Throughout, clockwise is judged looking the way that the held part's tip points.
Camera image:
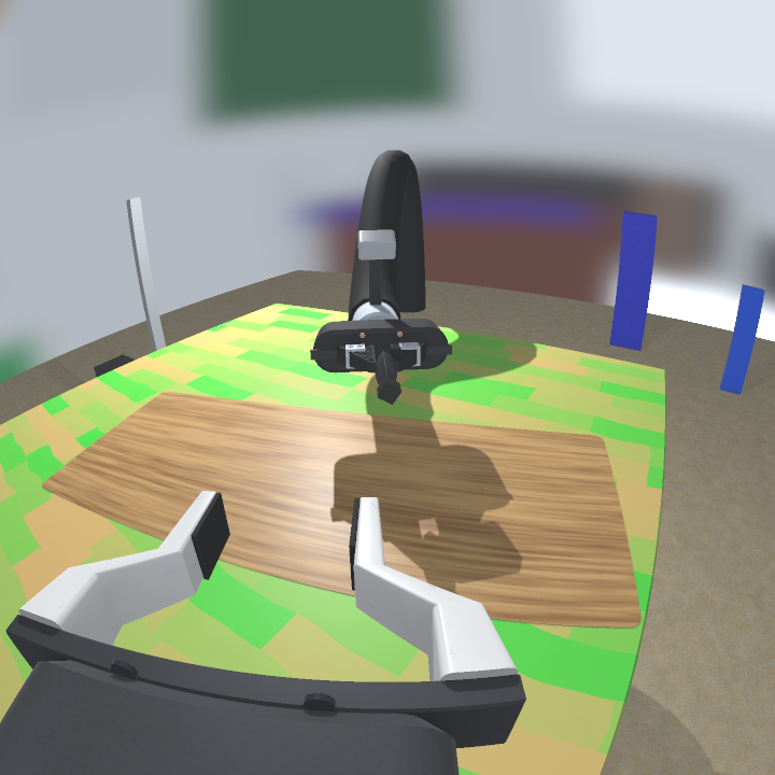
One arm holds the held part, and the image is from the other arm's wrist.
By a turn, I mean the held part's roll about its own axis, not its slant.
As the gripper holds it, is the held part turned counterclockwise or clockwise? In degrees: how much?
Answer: counterclockwise, 32°
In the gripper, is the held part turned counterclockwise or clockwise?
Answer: counterclockwise
